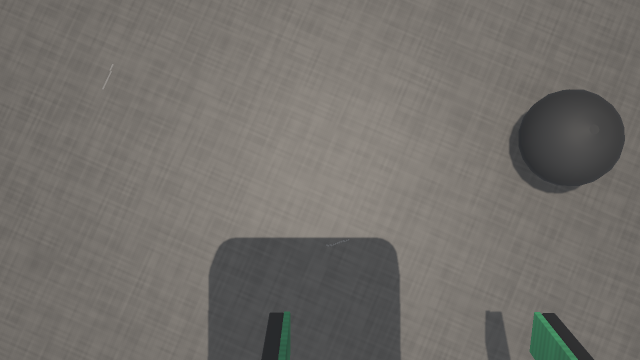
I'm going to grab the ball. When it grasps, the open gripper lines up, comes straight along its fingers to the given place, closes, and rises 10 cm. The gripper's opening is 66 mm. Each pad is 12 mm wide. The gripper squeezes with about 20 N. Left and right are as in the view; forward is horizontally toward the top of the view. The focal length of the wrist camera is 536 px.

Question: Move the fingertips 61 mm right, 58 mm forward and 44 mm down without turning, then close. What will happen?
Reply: It's held firmly, and lifts cleanly.
